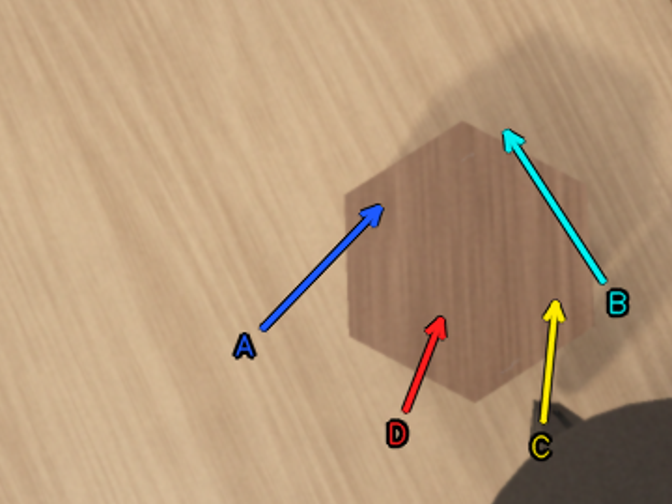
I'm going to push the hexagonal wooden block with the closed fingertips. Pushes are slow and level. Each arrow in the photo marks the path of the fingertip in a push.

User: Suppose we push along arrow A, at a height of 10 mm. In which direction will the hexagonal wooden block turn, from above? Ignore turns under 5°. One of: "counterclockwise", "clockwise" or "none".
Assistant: clockwise
